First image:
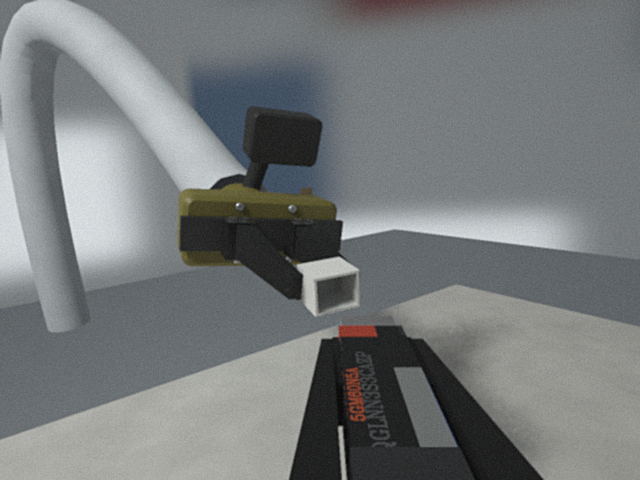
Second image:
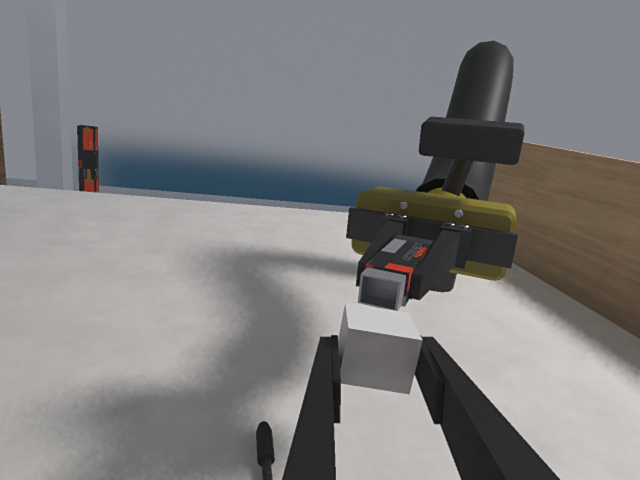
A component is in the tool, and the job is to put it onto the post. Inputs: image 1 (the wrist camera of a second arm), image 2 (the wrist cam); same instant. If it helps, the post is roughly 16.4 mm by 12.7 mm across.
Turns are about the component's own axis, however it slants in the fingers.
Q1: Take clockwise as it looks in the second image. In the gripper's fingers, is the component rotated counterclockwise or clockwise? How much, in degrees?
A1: clockwise, 10°

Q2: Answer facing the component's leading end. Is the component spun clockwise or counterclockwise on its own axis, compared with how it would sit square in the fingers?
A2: counterclockwise

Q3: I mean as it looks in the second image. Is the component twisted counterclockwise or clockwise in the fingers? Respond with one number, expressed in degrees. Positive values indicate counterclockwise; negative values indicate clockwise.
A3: -10

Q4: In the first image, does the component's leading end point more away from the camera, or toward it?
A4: toward
